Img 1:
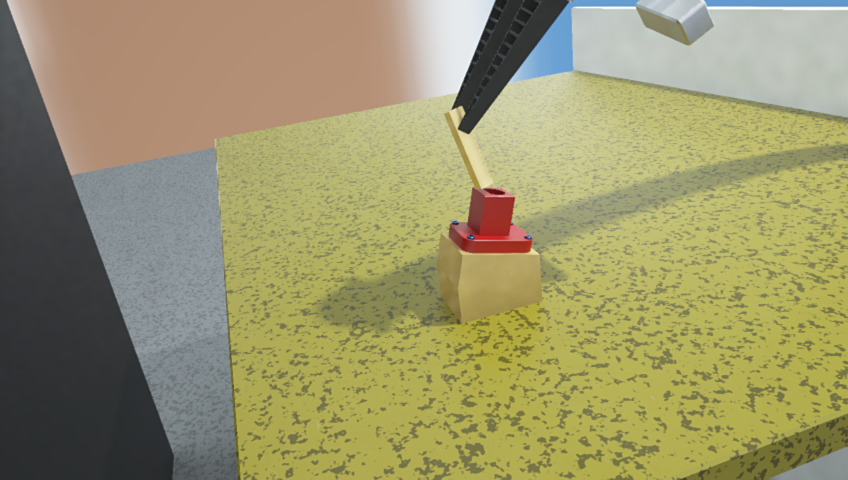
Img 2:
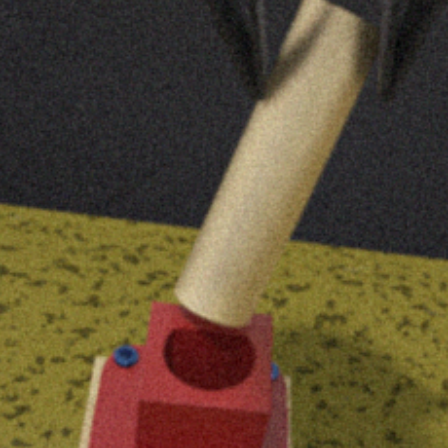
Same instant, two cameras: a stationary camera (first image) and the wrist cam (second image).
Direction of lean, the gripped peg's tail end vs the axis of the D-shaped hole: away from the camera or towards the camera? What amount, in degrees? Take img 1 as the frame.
away, 4°

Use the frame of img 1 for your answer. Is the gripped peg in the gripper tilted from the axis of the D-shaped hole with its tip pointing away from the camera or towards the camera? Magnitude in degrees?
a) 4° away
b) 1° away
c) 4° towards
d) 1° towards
c

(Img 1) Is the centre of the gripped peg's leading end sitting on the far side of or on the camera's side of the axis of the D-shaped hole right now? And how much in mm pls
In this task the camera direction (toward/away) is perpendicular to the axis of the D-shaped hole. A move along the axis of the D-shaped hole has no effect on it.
camera's side, 4.5 mm

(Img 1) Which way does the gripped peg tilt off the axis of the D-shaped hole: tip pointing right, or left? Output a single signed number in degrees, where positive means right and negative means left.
31

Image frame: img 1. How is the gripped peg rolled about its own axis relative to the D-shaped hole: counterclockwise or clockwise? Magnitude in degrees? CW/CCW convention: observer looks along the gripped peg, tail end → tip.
0°

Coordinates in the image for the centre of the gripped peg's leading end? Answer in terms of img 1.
(483, 186)

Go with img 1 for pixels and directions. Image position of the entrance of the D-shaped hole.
(493, 191)

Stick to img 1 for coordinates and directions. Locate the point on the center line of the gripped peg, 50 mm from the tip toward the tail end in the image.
(458, 126)

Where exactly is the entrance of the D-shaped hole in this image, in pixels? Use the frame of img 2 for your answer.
(209, 353)

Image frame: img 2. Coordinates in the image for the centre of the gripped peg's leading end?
(212, 305)

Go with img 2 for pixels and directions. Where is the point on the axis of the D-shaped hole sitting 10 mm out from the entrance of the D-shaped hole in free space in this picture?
(215, 321)

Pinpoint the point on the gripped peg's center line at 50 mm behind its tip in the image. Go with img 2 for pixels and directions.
(316, 80)

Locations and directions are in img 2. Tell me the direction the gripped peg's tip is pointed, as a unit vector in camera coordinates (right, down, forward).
[-0.43, 0.86, 0.28]

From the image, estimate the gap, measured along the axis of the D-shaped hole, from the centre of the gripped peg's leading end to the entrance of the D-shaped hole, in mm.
4.1 mm

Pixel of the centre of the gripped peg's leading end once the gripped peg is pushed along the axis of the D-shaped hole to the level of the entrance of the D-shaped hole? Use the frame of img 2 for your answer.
(209, 318)

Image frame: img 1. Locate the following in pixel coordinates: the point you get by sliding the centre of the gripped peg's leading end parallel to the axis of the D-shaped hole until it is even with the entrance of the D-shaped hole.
(482, 191)
